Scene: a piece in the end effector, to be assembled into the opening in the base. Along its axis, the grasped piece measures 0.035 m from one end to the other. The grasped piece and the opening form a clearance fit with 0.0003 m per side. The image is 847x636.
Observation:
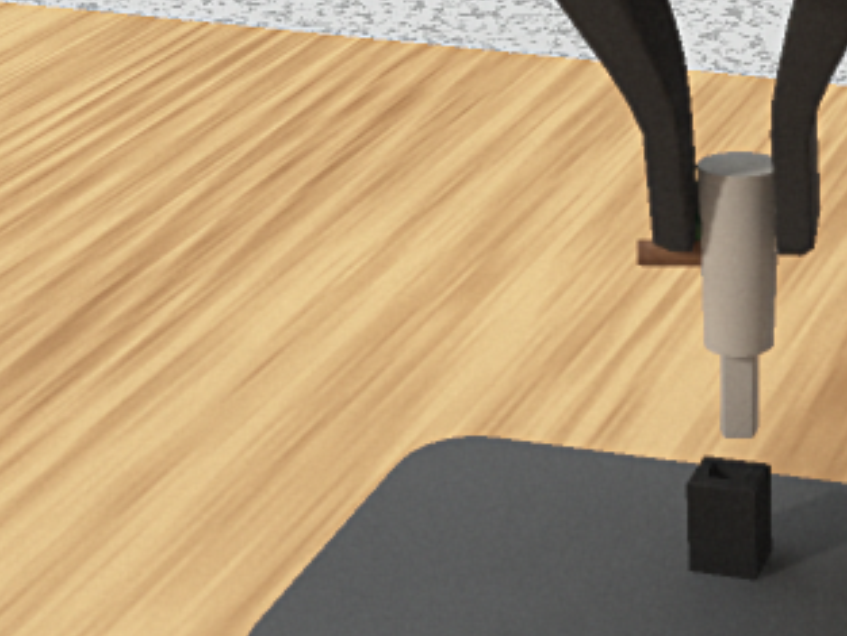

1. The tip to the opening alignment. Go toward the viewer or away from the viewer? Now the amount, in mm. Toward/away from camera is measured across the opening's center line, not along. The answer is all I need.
0.5 mm away

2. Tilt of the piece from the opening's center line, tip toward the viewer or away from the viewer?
toward

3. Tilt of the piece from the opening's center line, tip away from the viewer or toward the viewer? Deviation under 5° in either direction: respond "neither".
neither

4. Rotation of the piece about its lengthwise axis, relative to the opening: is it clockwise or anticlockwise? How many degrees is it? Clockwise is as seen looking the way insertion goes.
Can't tell exactly from this view: somewhere between 2° clockwise and 30° anticlockwise. A closer look or another angle would help.
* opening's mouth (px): [728, 471]
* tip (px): [738, 432]
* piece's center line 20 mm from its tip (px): [739, 282]
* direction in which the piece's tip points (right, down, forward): [-0.02, 0.96, 0.27]
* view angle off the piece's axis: 64°
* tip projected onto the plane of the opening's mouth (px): [739, 473]
